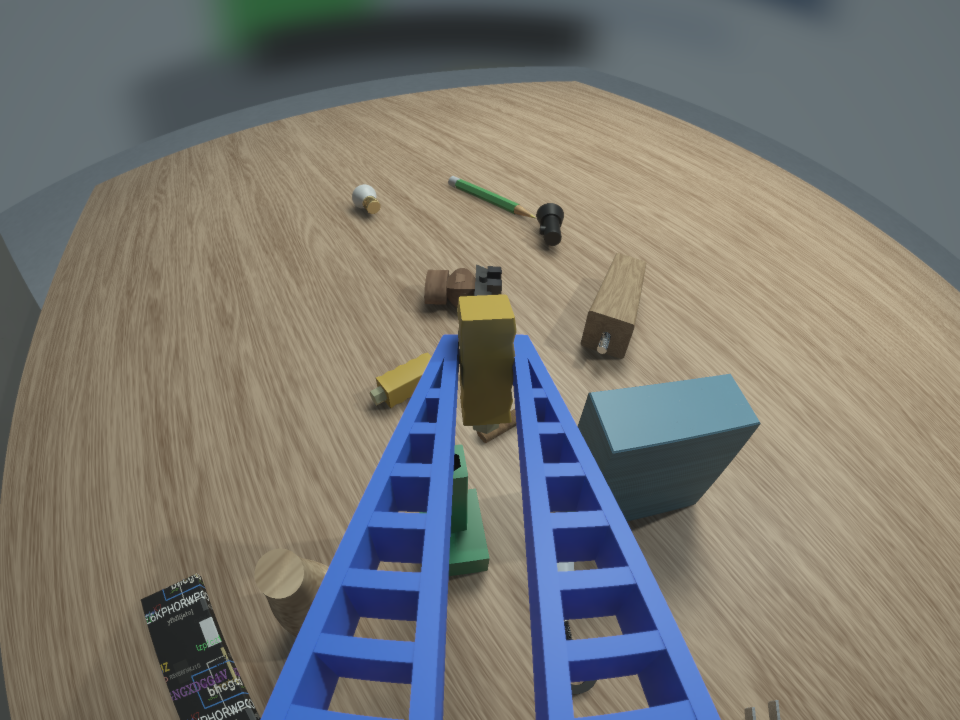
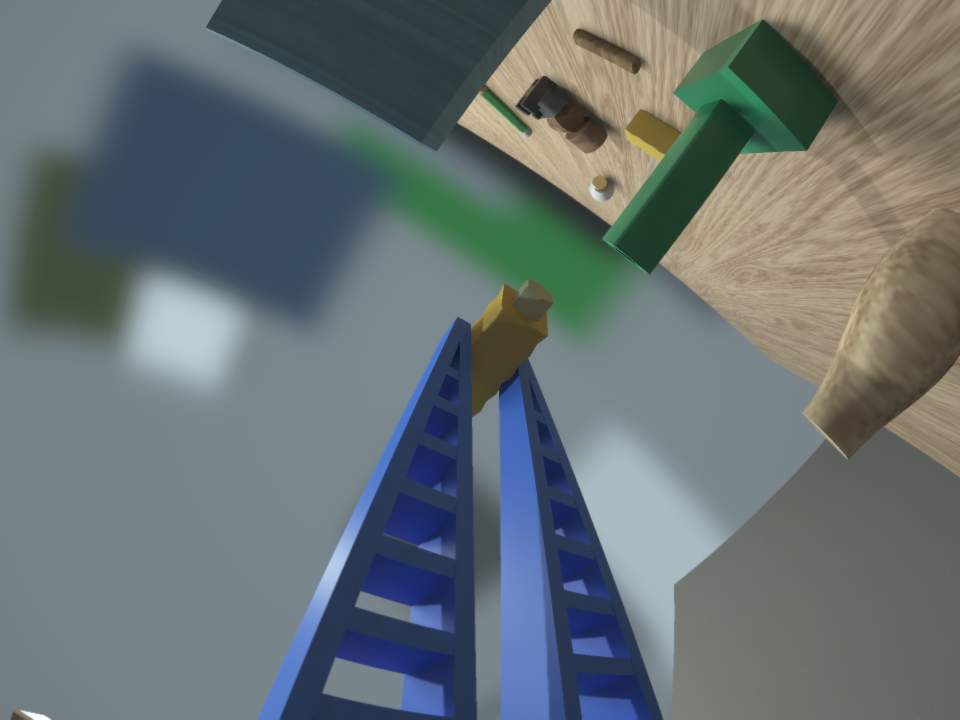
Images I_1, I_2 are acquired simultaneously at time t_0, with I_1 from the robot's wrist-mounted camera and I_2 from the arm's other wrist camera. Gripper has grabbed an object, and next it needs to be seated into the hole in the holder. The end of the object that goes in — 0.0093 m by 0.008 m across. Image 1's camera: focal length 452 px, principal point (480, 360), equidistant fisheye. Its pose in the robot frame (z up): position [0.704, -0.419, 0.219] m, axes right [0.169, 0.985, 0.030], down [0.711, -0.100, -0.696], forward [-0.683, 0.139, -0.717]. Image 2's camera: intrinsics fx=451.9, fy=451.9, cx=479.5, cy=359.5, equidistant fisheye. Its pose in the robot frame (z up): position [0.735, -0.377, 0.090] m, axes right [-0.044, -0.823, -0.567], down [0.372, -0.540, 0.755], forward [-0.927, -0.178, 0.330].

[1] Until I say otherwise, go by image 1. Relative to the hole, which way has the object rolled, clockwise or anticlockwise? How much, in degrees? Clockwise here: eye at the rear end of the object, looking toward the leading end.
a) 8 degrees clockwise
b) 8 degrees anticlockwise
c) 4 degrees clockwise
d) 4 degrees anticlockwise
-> c
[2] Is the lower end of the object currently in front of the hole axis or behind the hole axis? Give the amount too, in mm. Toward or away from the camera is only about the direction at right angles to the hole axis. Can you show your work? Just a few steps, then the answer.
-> Image 1: leading end at (485, 424), hole at (448, 462)
Image 2: leading end at (540, 290), hole at (625, 256)
Let g be the gap along the axis, d the offset away from image 1's camera, and s the offset to the right in image 1
s ≈ 12.0 mm
In image 1 it looks 11.2 mm out along the axis: 0.52 g + 0.85 d - 0.06 s = 11.2
In image 2 it looks 20.0 mm out along the axis: 1.0 g + 0.04 d - 0.02 s = 20.0
Solving: g = 20.2 mm, d = 1.7 mm
=> behind, 1.7 mm
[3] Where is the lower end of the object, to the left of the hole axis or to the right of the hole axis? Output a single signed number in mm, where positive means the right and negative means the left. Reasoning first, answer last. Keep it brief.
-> Leading end at (485, 424), hole at (448, 462)
Gap along the axis ≈ 20.2 mm
Pushed straight in, it lands at (482, 458)
Its miss has a component of 34.7 px to the right
Scale that way ≈ 2.9 px/mm
Offset = 34.7 / 2.9 = 12.0 mm
=> 12.0
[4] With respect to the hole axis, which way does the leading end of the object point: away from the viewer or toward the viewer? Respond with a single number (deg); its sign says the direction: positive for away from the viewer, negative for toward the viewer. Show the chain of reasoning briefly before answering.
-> If it were straight, the object would be seen about 36° from end-on
It's seen about 47° from end-on
Its rear end leans 47 - 36 = 11° away from the viewer, so its leading end points toward the viewer
=> -11
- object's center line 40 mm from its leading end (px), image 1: (485, 310)
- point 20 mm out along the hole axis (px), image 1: (446, 428)
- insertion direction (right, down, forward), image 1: [-0.03, 0.70, 0.72]
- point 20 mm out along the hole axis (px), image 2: (577, 316)
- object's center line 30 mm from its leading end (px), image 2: (475, 369)
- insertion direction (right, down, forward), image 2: [0.57, -0.76, -0.33]
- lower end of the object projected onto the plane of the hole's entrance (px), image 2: (588, 227)
